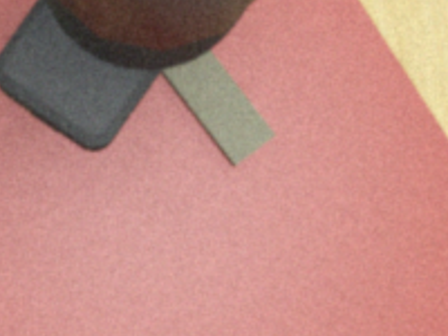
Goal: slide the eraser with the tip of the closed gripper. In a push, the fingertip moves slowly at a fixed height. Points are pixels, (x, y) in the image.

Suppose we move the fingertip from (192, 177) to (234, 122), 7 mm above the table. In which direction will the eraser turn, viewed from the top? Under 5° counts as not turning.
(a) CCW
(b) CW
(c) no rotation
a

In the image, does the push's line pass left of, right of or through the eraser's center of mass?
Right of it

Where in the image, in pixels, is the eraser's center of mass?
(215, 101)
